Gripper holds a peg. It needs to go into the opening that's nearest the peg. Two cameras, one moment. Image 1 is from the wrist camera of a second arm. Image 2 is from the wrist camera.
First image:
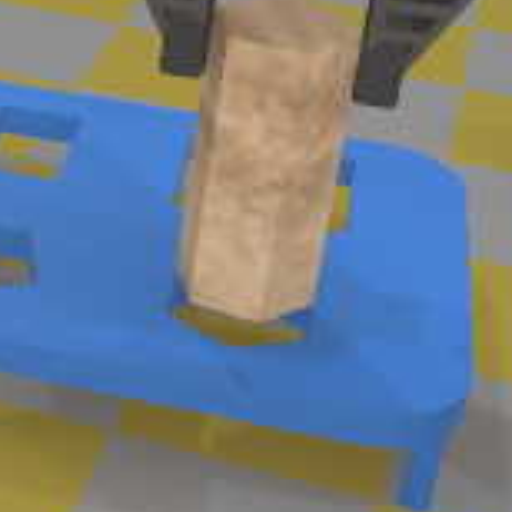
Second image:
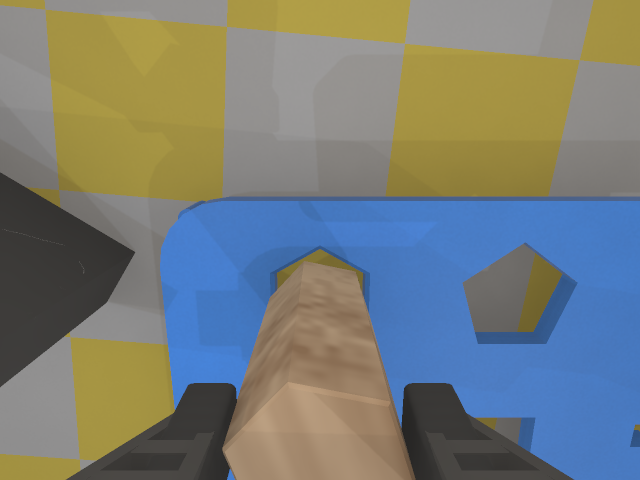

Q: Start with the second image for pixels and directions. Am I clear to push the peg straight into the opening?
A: Not yet. Roll the peg 18 degrees clockwise, as seen from its tail end. Then slide it straight in.

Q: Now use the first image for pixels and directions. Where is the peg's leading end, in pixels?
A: (243, 285)

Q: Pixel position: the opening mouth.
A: (240, 305)

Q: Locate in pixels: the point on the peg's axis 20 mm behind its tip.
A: (260, 180)

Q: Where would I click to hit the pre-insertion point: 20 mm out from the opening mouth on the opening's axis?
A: (257, 200)

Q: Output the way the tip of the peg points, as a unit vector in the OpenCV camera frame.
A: [-0.04, 0.88, 0.48]

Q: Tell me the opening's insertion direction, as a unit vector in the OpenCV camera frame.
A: [-0.04, 0.89, 0.46]

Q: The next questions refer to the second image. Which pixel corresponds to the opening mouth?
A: (320, 300)

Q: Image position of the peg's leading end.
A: (320, 307)

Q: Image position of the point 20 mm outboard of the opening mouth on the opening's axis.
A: (319, 341)

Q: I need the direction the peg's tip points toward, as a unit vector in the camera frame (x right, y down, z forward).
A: [0.00, -0.24, 0.97]

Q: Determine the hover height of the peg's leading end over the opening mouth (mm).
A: 3.8 mm

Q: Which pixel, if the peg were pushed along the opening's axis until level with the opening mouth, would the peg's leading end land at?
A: (320, 300)

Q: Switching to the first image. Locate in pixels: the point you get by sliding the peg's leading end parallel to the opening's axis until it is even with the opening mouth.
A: (239, 304)

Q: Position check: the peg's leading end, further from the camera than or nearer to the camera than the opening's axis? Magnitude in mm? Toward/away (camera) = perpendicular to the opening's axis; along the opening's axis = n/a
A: further, 0.1 mm
